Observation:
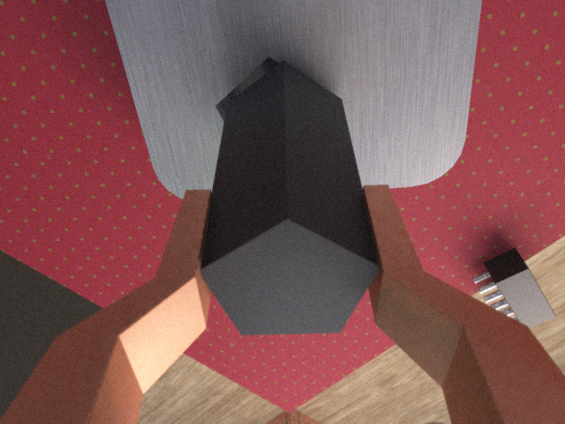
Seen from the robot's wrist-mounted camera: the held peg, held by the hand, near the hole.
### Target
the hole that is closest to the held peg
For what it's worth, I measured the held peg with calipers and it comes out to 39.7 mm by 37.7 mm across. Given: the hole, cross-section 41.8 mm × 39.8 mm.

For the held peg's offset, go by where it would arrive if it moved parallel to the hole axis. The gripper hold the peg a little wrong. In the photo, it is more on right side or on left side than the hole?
Right side
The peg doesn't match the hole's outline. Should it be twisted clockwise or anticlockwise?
anticlockwise
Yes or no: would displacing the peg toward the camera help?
No
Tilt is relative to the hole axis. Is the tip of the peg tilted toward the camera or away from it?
toward
